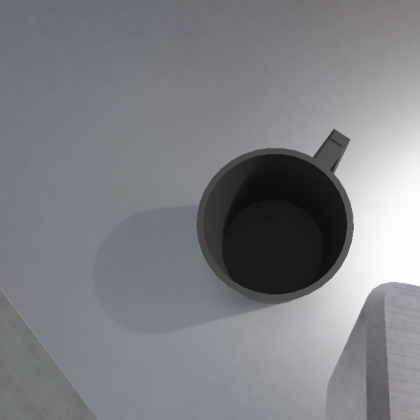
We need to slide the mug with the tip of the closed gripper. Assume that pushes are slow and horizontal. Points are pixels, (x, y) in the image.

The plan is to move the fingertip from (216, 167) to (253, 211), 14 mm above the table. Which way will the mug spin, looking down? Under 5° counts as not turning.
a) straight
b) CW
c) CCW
a
